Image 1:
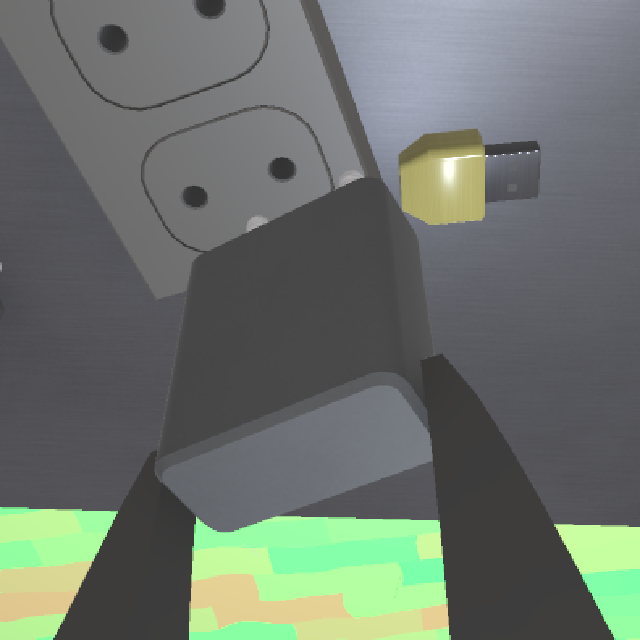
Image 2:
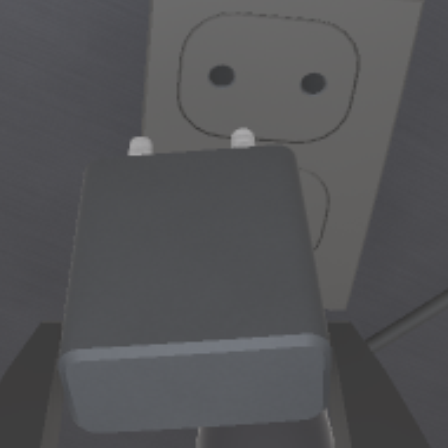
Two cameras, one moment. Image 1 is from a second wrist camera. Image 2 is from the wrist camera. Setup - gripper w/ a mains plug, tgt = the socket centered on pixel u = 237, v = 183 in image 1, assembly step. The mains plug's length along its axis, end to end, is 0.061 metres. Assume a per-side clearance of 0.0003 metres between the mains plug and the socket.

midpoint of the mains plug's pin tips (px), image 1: [304, 202]
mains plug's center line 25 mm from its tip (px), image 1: [302, 288]
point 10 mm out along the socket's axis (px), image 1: [234, 211]
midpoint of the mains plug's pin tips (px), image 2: [191, 140]
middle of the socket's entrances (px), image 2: [268, 80]
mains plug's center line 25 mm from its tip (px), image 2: [193, 223]
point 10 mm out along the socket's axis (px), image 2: [271, 105]
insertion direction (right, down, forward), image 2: [-0.01, -0.64, 0.77]
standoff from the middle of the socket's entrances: 19.9 mm
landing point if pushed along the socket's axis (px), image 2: [191, 88]
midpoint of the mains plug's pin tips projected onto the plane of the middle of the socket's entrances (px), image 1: [305, 147]
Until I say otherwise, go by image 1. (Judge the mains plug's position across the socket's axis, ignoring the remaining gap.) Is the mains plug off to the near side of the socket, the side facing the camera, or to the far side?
near
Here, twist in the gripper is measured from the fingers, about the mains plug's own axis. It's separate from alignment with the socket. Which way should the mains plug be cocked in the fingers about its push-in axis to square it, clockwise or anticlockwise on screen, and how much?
clockwise, 5°
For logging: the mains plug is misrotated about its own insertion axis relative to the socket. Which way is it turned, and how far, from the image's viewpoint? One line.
counterclockwise 10 degrees
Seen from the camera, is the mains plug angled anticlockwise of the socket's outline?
Yes
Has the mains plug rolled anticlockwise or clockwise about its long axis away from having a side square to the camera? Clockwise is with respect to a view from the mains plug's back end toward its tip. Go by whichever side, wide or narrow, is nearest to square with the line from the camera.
anticlockwise
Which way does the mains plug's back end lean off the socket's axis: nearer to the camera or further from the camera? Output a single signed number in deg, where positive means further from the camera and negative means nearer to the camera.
0
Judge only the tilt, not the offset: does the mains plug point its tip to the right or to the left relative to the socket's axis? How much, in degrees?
0°
